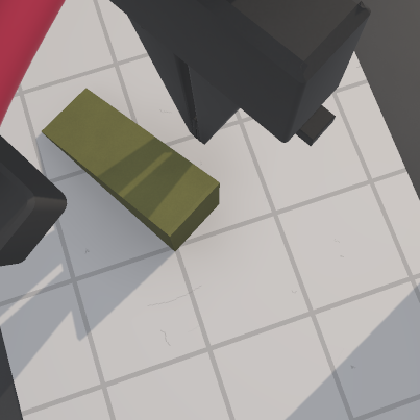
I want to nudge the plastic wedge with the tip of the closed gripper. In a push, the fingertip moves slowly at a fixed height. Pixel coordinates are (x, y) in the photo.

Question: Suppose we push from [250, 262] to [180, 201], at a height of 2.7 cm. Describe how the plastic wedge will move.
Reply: It slides along with almost no turn.
